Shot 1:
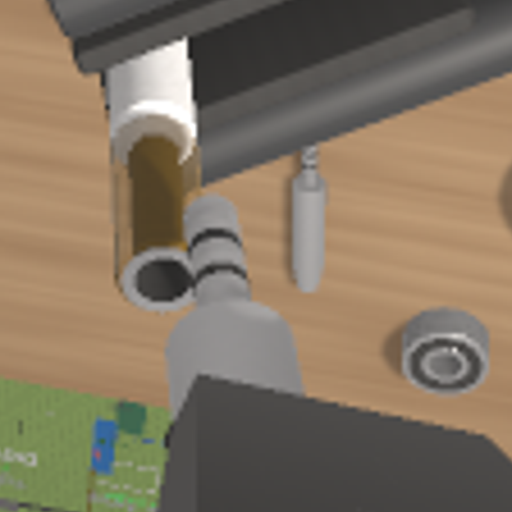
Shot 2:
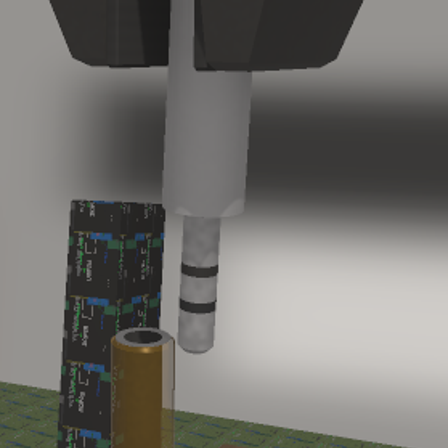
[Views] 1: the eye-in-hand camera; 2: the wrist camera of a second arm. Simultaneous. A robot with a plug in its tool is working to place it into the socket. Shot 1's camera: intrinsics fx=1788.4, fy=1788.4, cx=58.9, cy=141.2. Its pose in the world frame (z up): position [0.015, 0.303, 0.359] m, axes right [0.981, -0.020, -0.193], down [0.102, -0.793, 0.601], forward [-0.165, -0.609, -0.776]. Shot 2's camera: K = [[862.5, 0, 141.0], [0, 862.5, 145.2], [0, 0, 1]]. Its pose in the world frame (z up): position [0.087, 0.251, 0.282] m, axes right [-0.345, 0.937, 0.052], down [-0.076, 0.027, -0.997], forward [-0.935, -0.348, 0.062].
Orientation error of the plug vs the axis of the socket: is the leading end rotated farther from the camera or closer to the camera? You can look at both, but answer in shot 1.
Farther
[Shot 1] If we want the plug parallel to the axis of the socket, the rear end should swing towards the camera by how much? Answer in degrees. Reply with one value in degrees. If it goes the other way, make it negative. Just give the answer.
-2
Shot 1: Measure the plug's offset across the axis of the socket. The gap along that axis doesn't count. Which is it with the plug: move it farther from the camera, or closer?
Move it farther from the camera, 6.2 mm.
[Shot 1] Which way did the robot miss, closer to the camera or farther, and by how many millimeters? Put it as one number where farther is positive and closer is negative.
-6.2 mm
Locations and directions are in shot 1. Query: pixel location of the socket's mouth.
(163, 280)
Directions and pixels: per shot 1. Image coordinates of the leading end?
(209, 211)
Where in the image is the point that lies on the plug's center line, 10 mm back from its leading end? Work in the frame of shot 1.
(223, 307)
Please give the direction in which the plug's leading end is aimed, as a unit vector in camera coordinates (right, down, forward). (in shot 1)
[-0.02, -0.55, 0.83]
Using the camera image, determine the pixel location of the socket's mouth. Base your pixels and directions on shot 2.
(143, 337)
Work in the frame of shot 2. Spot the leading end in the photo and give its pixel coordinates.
(195, 348)
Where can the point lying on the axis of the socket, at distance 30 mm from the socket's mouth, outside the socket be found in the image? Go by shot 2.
(145, 41)
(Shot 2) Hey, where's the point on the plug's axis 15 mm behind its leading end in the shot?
(203, 196)
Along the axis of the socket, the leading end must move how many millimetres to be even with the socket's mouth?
0.7 mm
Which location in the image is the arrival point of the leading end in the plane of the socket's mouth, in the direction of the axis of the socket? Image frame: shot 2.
(195, 355)
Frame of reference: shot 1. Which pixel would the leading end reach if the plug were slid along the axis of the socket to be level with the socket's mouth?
(208, 205)
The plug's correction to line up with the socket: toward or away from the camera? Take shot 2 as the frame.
Away
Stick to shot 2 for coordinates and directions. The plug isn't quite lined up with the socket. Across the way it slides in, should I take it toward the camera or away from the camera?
away
